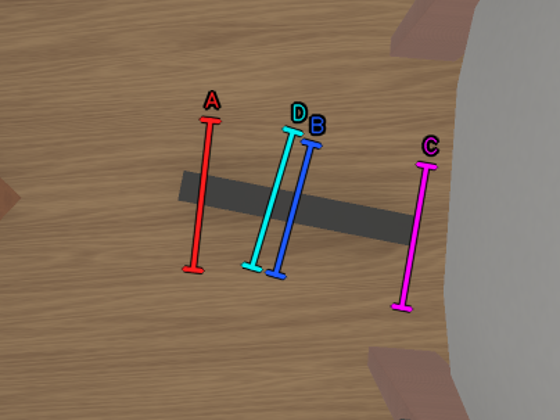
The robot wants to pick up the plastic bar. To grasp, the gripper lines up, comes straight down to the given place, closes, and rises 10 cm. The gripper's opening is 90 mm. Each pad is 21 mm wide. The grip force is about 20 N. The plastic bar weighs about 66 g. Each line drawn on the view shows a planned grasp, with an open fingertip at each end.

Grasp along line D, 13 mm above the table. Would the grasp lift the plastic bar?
Yes
